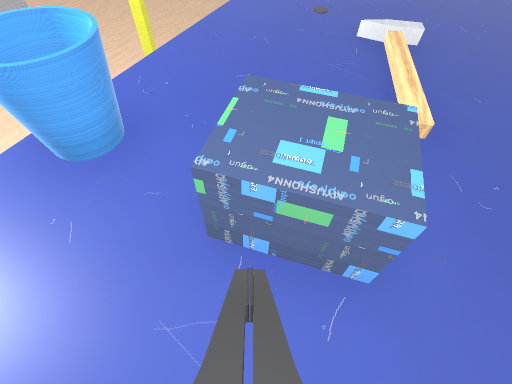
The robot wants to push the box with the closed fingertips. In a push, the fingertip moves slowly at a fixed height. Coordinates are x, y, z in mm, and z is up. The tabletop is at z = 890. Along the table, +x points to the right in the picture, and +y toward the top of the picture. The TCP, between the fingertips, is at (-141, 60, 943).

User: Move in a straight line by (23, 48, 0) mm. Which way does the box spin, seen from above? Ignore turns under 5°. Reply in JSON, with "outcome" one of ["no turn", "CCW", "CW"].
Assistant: {"outcome": "no turn"}

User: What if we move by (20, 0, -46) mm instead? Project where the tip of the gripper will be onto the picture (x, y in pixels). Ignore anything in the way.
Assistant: (285, 305)

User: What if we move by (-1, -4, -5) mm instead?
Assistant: (247, 289)

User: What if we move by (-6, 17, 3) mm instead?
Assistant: (237, 235)
